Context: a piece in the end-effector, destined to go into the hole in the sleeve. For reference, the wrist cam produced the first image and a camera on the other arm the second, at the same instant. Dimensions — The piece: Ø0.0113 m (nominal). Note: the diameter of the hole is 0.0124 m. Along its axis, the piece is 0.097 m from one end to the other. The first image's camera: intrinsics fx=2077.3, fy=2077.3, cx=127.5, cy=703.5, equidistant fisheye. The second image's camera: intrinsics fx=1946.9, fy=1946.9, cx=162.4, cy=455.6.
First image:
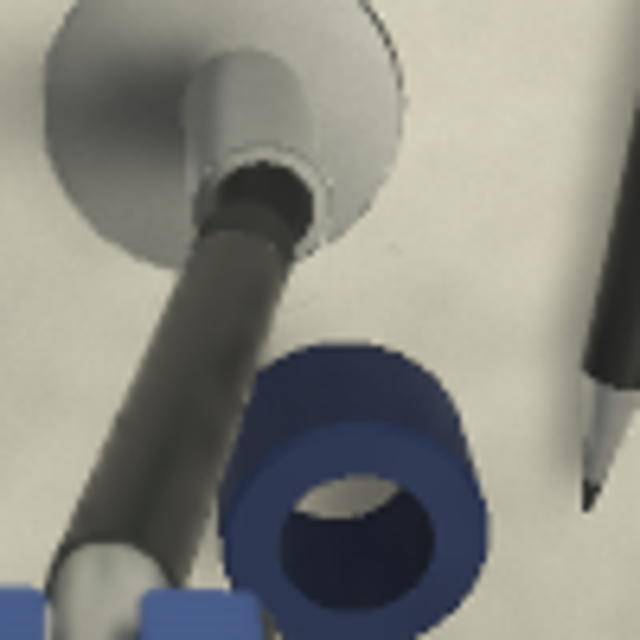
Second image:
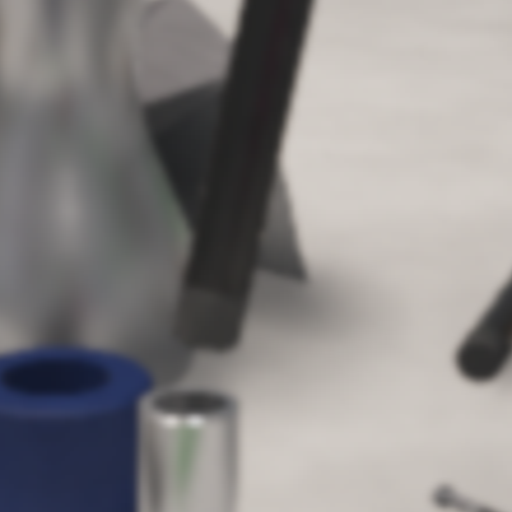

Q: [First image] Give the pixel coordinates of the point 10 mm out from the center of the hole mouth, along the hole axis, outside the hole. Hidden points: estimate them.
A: (267, 243)
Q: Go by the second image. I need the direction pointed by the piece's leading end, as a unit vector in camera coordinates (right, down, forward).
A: [-0.20, 0.92, 0.34]
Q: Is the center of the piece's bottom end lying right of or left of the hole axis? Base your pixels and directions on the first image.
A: Left
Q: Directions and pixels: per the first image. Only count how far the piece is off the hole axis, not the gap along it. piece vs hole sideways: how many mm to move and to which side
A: 2.3 mm, right
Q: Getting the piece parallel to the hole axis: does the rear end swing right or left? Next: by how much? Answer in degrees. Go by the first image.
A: 11.5 degrees right
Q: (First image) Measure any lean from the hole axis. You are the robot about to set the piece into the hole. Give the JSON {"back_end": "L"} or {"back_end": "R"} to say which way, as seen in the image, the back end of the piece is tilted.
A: {"back_end": "L"}
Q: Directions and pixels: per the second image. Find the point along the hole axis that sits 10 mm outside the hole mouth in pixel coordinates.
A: (190, 345)
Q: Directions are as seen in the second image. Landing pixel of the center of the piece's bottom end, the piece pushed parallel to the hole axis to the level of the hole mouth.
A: (204, 402)
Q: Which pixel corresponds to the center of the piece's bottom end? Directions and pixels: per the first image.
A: (246, 243)
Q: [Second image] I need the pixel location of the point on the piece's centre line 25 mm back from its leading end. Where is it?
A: (237, 192)
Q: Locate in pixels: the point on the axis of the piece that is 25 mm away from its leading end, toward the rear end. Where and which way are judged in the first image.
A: (210, 337)
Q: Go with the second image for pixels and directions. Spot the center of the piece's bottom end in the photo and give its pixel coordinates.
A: (204, 342)
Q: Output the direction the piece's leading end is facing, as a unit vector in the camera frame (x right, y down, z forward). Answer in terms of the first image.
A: [0.20, -0.57, 0.79]
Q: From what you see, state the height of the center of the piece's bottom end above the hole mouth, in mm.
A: 10.3
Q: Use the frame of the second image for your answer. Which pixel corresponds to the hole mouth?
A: (189, 403)
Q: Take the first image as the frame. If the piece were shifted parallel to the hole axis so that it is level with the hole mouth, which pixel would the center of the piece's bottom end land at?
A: (242, 209)
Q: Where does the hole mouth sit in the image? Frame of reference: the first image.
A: (262, 210)
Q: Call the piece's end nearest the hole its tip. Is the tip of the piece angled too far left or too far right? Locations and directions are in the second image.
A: Too far left
